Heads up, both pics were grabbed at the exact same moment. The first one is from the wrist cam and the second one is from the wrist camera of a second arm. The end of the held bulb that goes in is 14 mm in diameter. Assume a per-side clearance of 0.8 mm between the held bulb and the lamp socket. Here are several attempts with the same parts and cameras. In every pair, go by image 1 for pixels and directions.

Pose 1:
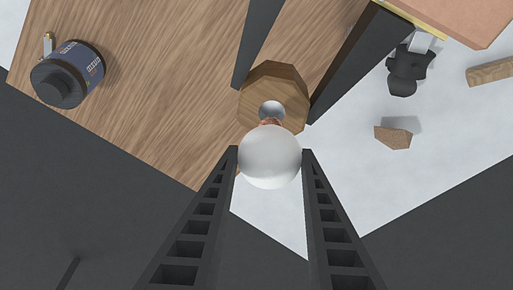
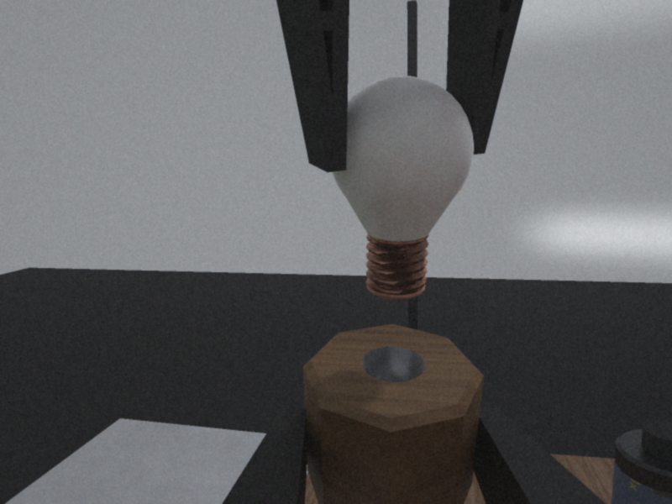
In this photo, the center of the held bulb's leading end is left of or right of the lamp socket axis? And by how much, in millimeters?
0.0 mm
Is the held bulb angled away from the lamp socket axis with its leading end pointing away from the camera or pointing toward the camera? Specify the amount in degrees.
0°
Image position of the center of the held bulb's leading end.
[270, 128]
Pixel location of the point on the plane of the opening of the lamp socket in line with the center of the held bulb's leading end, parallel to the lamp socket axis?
[271, 113]

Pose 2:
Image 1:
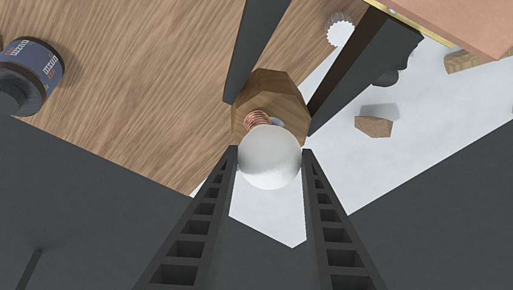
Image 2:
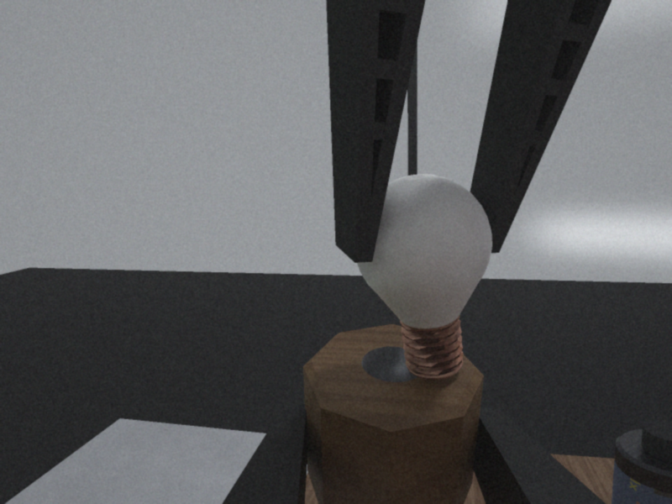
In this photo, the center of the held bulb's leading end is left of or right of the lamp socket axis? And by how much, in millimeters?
left, 6.6 mm
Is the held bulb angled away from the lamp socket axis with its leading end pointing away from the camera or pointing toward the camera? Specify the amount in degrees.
toward, 6°
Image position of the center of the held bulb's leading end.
[256, 120]
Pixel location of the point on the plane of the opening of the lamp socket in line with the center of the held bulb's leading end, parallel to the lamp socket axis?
[256, 119]

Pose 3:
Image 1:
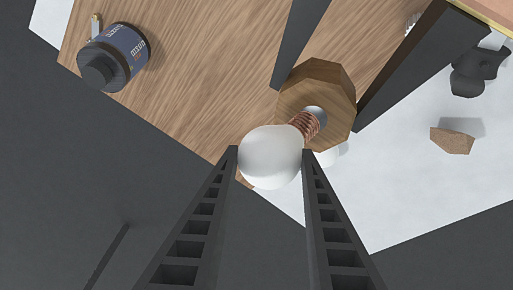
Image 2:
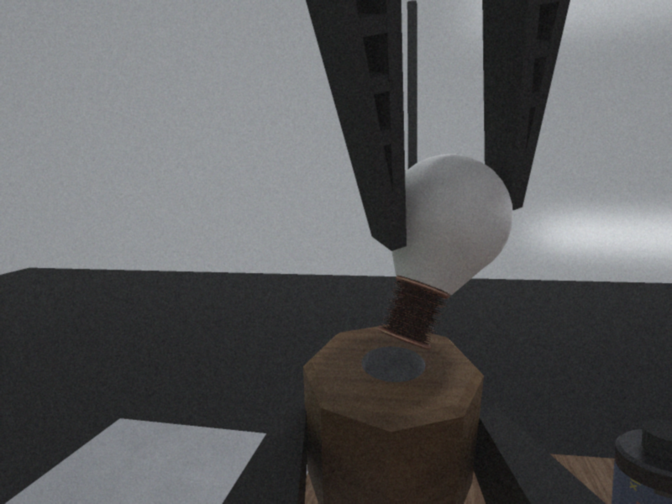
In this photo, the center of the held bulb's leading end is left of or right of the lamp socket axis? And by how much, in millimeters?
left, 1.4 mm
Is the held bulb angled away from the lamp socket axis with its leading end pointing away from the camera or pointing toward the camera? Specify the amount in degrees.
toward, 16°
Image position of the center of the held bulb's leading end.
[309, 121]
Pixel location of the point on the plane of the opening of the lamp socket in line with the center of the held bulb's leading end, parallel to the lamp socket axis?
[310, 115]

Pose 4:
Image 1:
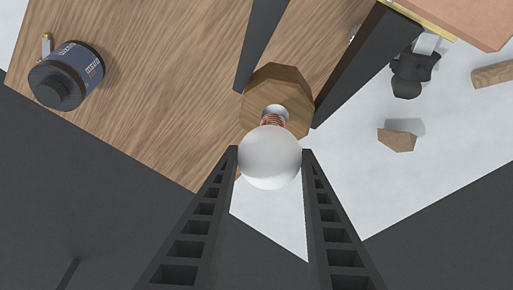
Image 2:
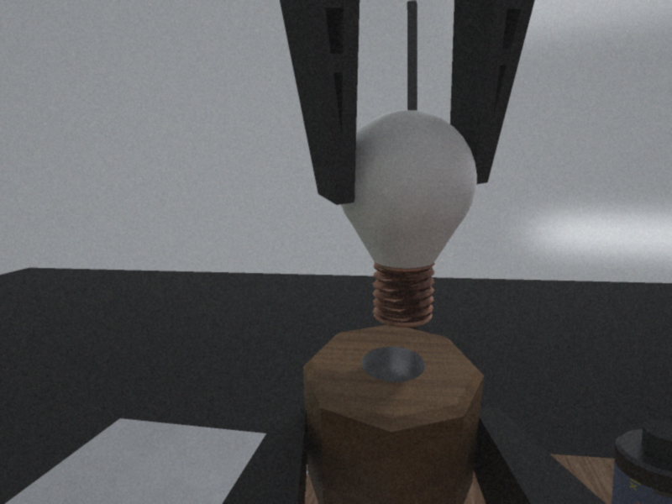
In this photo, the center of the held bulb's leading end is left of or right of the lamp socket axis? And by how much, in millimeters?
left, 0.7 mm
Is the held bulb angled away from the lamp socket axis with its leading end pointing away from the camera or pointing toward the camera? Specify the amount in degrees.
toward, 5°
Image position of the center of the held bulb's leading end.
[273, 123]
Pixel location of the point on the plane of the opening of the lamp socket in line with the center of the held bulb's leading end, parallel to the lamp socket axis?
[274, 113]
